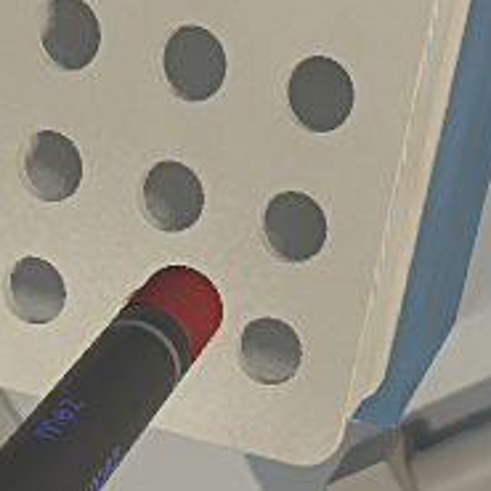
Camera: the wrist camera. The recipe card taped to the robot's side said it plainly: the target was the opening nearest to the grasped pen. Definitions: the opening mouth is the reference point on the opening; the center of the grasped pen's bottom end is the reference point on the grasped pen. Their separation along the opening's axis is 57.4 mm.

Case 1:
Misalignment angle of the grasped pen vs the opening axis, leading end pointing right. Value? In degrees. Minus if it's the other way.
3
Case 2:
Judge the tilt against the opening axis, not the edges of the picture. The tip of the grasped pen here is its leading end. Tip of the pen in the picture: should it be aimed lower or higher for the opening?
lower
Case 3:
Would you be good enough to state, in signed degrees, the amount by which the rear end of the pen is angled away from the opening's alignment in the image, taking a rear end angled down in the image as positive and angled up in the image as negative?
+11°
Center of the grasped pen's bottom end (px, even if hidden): [185, 302]
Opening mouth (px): [292, 227]
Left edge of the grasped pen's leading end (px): [153, 300]
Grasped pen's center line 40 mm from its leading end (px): [64, 452]
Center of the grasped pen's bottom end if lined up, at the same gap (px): [194, 298]
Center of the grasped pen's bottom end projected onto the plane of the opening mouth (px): [285, 230]
